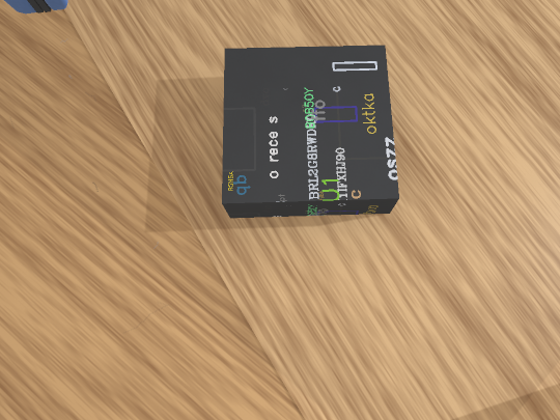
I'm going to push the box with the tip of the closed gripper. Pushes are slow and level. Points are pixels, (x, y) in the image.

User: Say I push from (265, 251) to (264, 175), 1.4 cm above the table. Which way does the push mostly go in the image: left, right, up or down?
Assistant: up

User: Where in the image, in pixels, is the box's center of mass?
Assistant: (307, 131)

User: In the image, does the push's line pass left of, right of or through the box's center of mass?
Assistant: Left of it

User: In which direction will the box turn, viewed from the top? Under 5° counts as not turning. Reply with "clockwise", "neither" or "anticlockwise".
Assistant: clockwise
